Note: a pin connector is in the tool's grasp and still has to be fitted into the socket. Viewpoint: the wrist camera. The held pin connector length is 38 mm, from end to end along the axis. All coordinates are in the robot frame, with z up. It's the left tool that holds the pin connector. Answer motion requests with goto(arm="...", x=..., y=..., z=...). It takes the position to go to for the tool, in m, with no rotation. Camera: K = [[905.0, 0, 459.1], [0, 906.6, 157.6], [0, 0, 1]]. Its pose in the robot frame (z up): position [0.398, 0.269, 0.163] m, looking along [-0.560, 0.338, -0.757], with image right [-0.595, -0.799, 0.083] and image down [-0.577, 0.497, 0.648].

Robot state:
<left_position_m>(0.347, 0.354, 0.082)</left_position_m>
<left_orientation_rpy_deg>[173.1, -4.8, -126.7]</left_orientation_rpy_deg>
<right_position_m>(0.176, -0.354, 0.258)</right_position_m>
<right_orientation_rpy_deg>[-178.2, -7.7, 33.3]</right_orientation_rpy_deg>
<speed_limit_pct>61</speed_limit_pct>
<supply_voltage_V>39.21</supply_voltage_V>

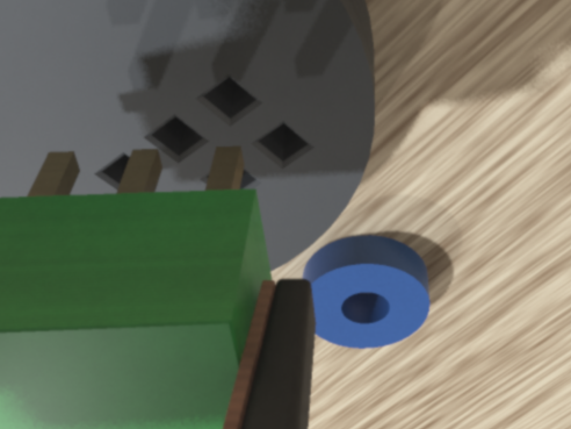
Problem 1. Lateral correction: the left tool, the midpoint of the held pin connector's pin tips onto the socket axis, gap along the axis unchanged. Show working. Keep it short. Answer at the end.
Now at (0.347, 0.354, 0.082)
Move by (-0.007, 0.000, 0.000)
x: 0.347 - 0.007 = 0.340
y: 0.354 + 0.000 = 0.354
z: 0.082 + 0.000 = 0.082
Final answer: goto(arm="left", x=0.340, y=0.354, z=0.082)
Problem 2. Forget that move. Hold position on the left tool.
goto(arm="left", x=0.347, y=0.354, z=0.082)
